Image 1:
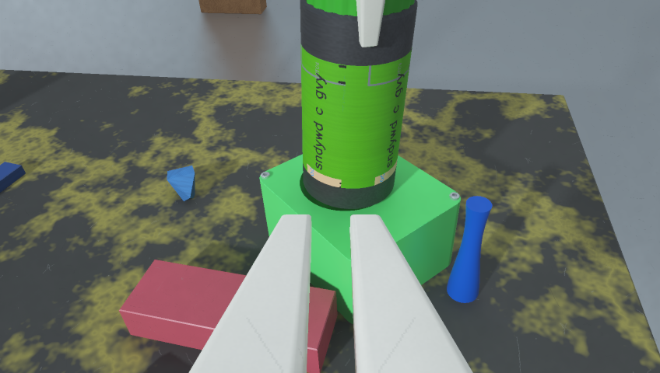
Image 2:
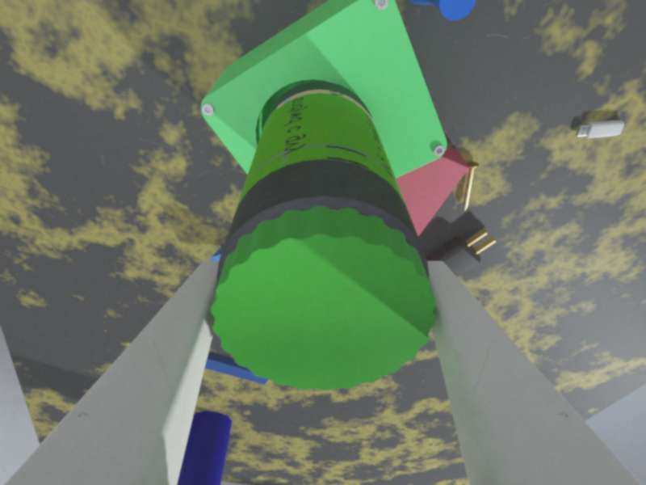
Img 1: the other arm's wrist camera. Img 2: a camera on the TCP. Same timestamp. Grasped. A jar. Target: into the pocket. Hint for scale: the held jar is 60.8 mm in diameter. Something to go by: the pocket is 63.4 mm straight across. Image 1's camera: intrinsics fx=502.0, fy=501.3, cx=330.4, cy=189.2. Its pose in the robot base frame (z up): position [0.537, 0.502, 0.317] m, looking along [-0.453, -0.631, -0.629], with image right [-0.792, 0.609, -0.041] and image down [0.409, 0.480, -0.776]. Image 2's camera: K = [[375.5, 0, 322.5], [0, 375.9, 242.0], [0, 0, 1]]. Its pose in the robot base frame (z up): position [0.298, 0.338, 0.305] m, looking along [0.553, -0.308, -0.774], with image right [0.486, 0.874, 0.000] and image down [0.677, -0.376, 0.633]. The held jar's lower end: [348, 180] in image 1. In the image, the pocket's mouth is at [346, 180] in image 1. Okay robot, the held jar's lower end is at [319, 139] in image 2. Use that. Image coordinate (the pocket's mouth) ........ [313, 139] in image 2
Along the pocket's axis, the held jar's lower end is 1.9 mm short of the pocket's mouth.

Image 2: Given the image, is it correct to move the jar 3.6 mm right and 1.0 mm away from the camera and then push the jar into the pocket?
No. That move goes the wrong way. Tilt the jar's tail end 4° away from the camera, pivoting on its leading end. Shift the jar 3.6 mm left and 1.0 mm away from the camera. Then slide it straight in.
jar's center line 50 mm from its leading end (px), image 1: [352, 116]
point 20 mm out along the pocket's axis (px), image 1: [345, 156]
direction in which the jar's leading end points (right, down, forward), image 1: [-0.02, 0.77, 0.63]
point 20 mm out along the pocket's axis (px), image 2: [312, 155]
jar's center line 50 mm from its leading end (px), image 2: [320, 180]
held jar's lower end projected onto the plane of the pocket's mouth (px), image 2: [319, 137]
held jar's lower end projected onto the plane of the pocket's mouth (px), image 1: [348, 183]
